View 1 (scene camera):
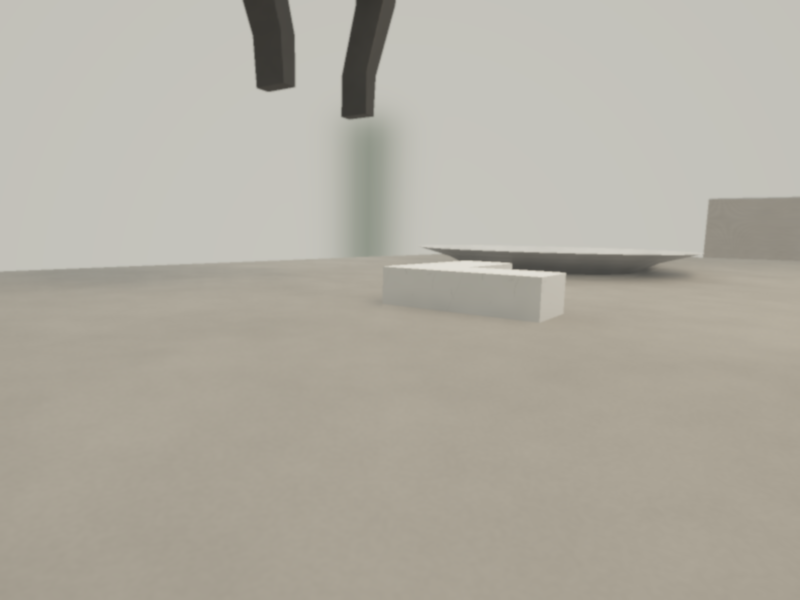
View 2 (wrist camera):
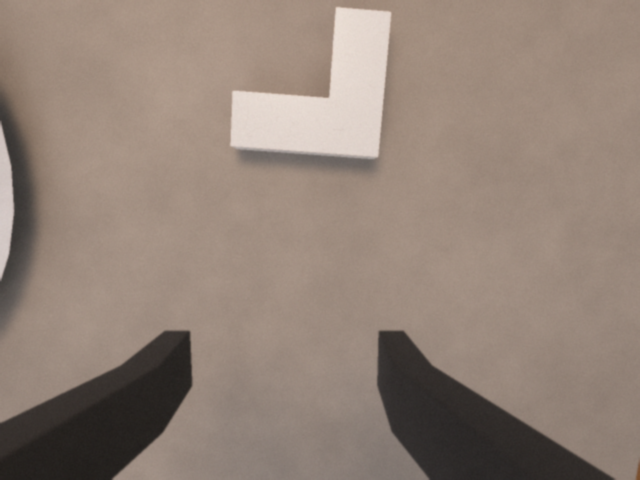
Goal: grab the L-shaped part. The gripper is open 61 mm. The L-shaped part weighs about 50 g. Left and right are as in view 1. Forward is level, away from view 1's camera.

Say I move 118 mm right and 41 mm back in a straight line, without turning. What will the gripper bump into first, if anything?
Nothing
